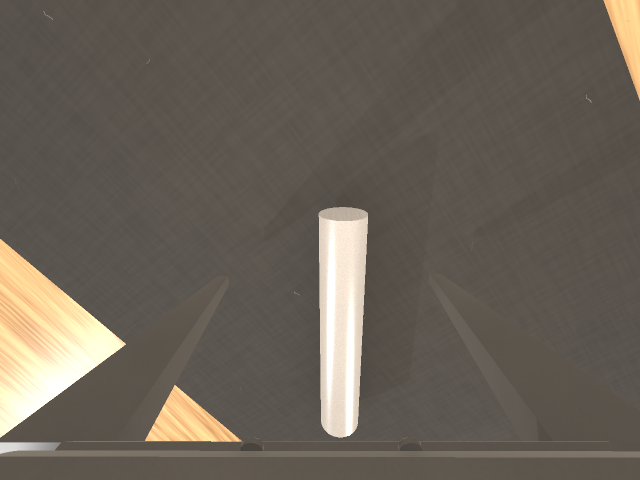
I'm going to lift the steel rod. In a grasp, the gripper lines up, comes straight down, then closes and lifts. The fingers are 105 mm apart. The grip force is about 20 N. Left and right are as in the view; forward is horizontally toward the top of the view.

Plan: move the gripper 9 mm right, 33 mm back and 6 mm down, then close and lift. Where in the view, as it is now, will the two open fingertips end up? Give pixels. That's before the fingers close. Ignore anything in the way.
[252, 324] and [433, 322]

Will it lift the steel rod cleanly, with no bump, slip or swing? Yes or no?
Yes

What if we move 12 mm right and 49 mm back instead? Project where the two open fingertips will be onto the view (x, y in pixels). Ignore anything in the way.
[258, 354] and [439, 353]

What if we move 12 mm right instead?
[251, 280] and [452, 277]
